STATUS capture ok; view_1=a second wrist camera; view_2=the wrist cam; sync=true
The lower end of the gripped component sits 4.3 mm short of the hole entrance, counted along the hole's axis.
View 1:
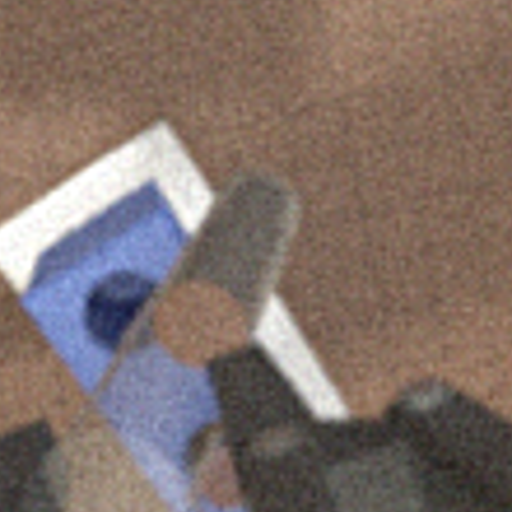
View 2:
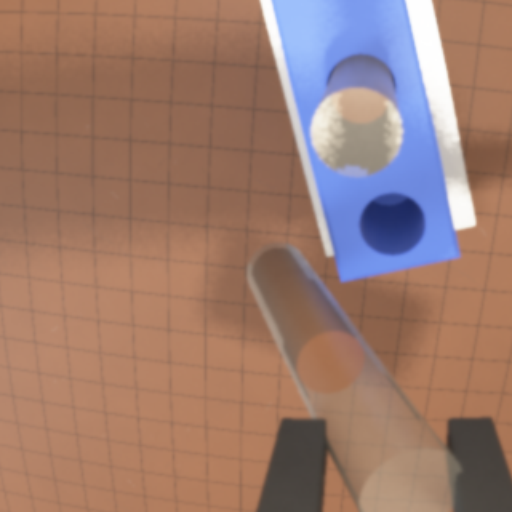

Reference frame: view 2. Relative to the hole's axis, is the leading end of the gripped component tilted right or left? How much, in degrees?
Left, 18°
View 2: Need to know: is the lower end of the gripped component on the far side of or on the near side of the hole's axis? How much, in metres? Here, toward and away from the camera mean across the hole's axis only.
Far side, 0.0188 m
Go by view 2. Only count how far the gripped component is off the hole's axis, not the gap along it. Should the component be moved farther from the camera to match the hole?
No
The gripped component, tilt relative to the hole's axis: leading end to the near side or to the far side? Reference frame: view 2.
Far side
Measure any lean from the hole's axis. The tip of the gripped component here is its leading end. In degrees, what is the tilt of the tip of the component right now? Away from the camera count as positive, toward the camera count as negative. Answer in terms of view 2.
+5°
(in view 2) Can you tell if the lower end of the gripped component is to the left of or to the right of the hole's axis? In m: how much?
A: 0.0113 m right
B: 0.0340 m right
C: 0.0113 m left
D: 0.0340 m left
D
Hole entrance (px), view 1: [126, 313]
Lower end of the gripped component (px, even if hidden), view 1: [257, 207]
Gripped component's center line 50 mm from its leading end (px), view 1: [216, 291]
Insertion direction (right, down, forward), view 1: [-0.03, -0.32, 0.95]
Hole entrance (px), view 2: [392, 224]
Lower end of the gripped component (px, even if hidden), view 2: [276, 270]
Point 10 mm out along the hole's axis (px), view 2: [393, 235]
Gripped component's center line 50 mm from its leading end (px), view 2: [315, 336]
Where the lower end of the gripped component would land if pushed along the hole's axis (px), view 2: [277, 265]
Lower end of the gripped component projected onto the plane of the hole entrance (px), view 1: [255, 204]
